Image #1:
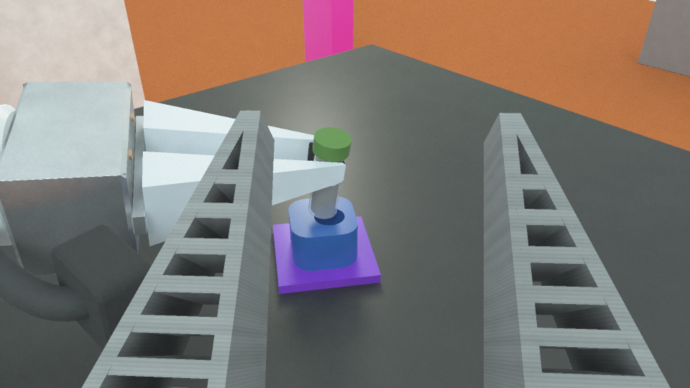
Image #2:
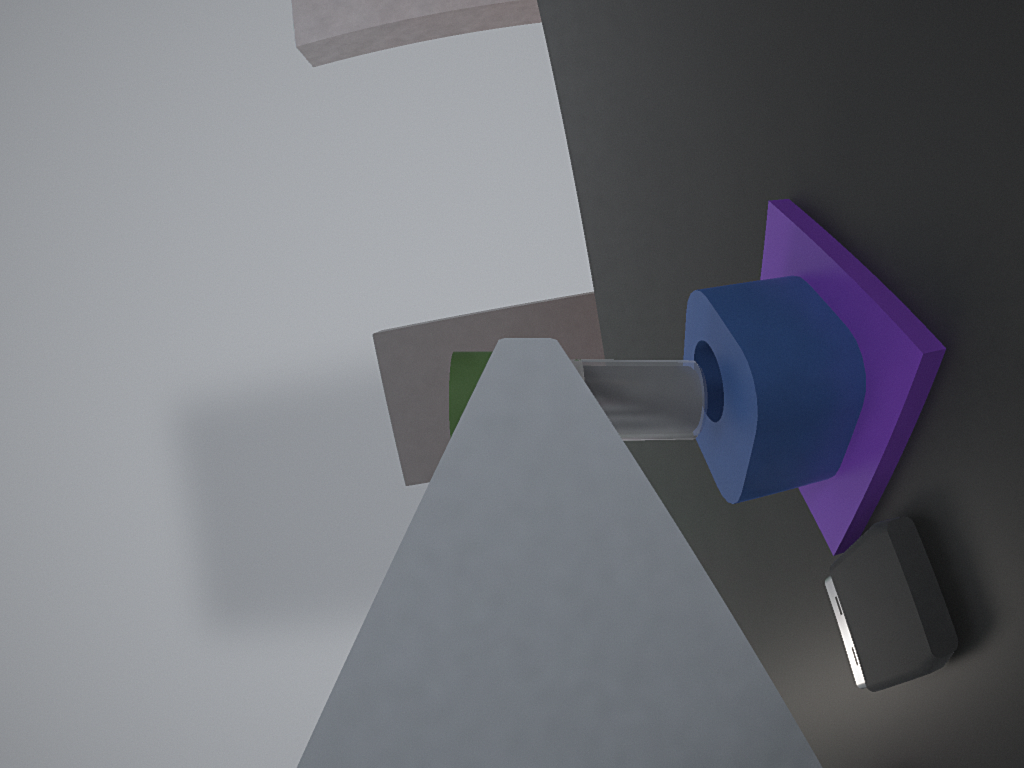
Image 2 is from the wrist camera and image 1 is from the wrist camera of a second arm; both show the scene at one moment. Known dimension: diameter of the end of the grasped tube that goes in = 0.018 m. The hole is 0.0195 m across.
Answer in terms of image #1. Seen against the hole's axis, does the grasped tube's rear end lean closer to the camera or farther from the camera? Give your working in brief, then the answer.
If it were straight, the grasped tube would be seen about 56° from end-on
It's seen about 49° from end-on
Its rear end leans 56 - 49 = 7° closer to the camera, so its tip points farther from the camera
Final answer: closer
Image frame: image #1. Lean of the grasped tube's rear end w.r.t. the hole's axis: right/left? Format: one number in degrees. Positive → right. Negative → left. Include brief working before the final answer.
Tip at (322, 210)
50 mm back along its center line: (332, 144)
If it were straight, that would be at (320, 138)
The difference has a component of 11.4 px right
At about 1.74 px/mm, that's 11.4 / 1.74 = 6.6 mm
Its rear end leans asin(6.6 / 50) = 8° that way, so its tip points left
Final answer: 8
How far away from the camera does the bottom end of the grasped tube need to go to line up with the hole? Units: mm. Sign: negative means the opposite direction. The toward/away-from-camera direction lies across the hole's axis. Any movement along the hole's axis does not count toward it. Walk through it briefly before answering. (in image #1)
Image #1: tip at (322, 210), hole at (329, 216)
Image #2: tip at (696, 399), hole at (708, 381)
Let g be the gap along the axis, d the offset away from image #1's camera, and s the offset to the right in image #1
s ≈ -4.3 mm
In image #1 it looks 3.9 mm out along the axis: 0.82 g + 0.57 d = 3.9
In image #2 it looks 3.6 mm across the axis (down is positive): 0.63 d - 0.78 s = 3.6
Solving: g = 4.5 mm, d = 0.4 mm
Final answer: -0.4
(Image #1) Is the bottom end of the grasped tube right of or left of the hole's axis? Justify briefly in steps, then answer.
Tip at (322, 210), hole at (329, 216)
Gap along the axis ≈ 4.5 mm
Pushed straight in, it lands at (322, 216)
Its miss has a component of 6.8 px left
Scale that way ≈ 1.58 px/mm
Offset = 6.8 / 1.58 = 4.3 mm
Final answer: left
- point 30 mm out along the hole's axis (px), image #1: (328, 175)
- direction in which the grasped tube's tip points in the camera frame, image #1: [-0.13, 0.77, 0.63]
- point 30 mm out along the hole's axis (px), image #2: (583, 405)
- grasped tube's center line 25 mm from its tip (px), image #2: (588, 400)
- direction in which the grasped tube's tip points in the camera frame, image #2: [1.00, 0.00, 0.00]
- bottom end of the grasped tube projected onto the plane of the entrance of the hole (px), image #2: (714, 396)
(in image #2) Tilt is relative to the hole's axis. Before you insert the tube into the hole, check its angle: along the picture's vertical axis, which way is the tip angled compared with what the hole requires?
Down
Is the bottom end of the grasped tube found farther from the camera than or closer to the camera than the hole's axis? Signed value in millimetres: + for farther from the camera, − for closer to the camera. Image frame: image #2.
-2.3
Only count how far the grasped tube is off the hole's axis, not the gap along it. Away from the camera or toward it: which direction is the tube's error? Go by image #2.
Toward the camera.
